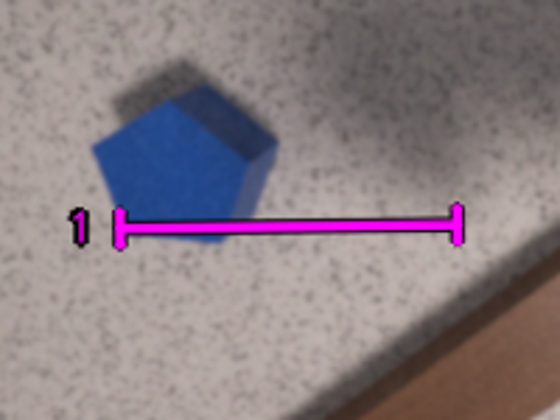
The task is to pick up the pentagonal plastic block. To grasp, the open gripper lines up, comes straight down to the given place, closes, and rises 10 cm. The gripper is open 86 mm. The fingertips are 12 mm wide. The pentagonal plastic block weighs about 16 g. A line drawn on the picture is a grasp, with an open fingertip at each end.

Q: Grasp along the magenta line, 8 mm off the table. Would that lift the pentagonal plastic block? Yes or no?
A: No
